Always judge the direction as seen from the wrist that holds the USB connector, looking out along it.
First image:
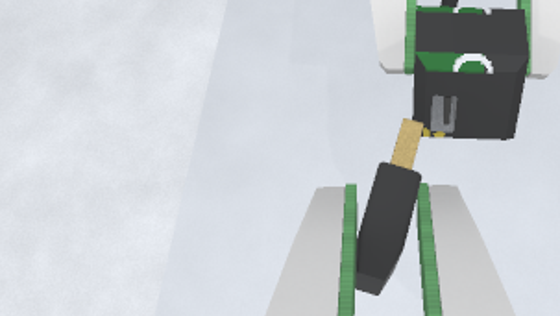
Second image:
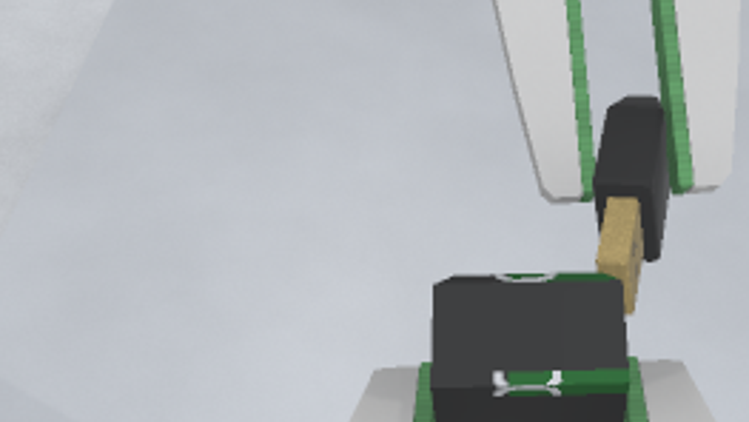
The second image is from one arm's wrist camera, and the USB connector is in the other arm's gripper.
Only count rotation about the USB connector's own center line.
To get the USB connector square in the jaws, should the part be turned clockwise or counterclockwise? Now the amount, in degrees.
Counterclockwise, 6.8°
